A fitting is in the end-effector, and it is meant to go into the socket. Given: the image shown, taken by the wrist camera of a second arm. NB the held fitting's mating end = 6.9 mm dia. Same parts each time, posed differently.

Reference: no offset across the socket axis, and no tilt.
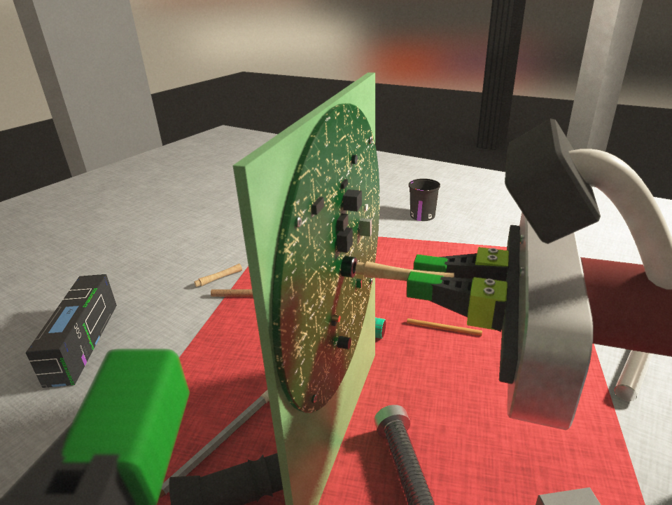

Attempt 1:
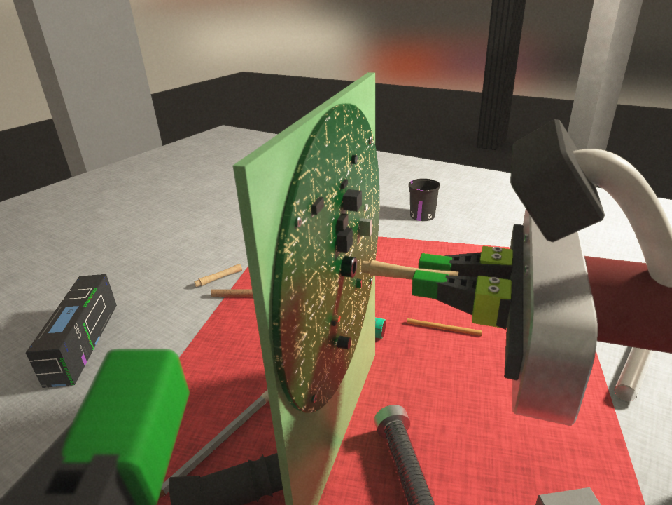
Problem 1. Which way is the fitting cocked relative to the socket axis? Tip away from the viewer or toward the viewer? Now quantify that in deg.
0 degrees
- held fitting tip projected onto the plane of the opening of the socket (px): (356, 265)

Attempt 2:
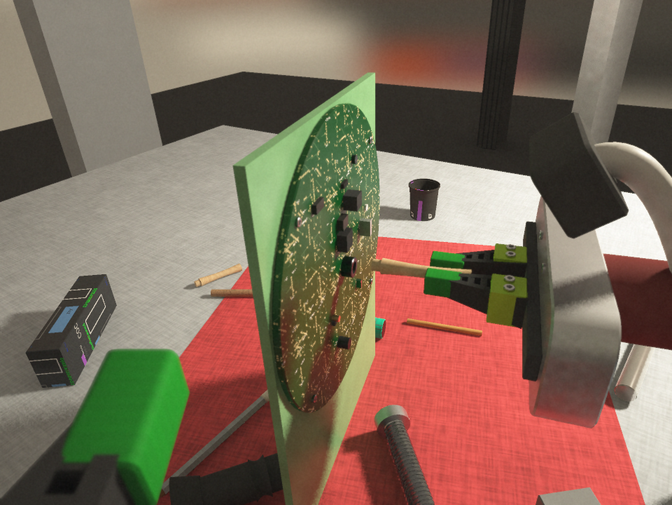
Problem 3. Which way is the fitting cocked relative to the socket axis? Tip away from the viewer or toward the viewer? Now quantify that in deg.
0 degrees
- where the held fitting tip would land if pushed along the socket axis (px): (354, 262)

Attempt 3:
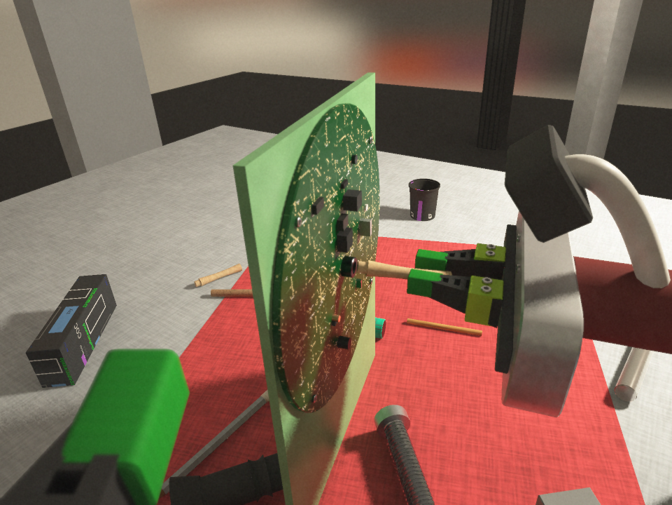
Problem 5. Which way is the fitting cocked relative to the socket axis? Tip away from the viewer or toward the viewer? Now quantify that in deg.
22 degrees toward
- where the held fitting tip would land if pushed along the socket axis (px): (353, 266)

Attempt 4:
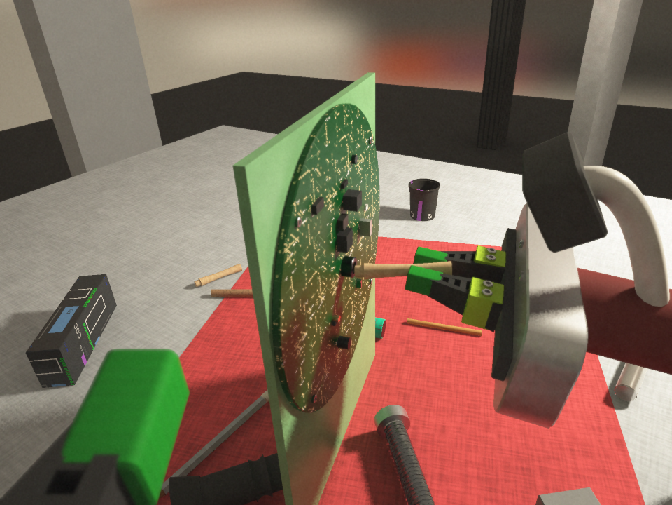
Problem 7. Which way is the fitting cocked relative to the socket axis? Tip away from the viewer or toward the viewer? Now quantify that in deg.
9 degrees toward
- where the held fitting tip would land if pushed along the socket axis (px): (353, 271)
